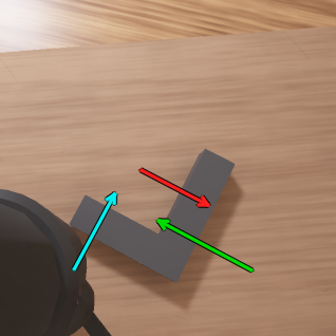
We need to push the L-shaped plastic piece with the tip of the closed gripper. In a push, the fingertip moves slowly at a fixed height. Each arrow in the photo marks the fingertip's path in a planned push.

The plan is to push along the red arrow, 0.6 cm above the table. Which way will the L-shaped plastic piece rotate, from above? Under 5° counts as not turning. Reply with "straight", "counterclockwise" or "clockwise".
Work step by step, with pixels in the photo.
The push goes from [141, 170] to [208, 205].
In the photo, it goes mostly right.
The center of mass is at [159, 220].
The push's line passes above the center of mass.
Pushing right, above the center of mass, turns it clockwise.
Answer: clockwise
